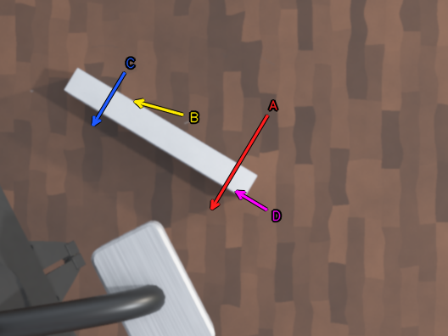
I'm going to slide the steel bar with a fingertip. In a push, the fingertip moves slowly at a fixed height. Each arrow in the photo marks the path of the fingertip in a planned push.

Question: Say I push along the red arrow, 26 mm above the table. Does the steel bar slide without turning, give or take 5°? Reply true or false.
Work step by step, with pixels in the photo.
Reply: The push goes from (267, 116) to (211, 208).
In the photo, it goes mostly down.
The center of mass is at (161, 134).
The push's line passes right of the center of mass.
Pushing down, right of the center of mass, turns it clockwise.
Answer: false
